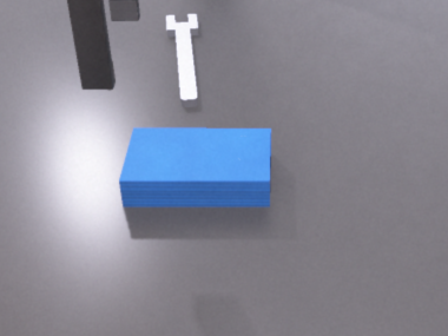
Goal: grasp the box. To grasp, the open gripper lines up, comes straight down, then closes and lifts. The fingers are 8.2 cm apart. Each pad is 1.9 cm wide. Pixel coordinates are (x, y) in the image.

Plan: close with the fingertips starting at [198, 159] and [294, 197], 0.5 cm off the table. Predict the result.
A finger hits the box on the way in.
